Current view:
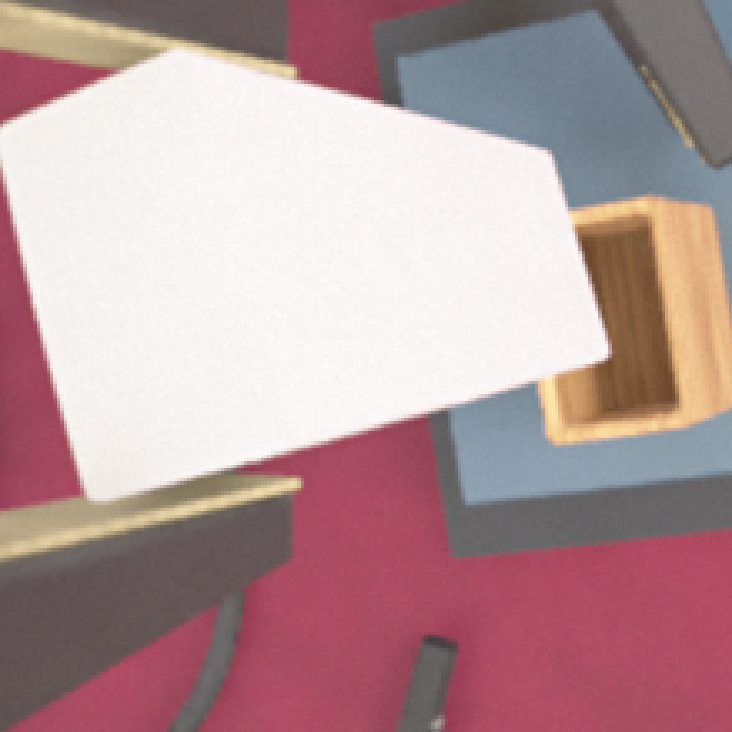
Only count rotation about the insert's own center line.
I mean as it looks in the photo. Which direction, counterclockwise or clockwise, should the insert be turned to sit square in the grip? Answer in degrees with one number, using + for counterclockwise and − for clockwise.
-17
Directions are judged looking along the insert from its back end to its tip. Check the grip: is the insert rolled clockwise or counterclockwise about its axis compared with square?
counterclockwise
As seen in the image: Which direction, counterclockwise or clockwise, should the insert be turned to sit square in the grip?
clockwise
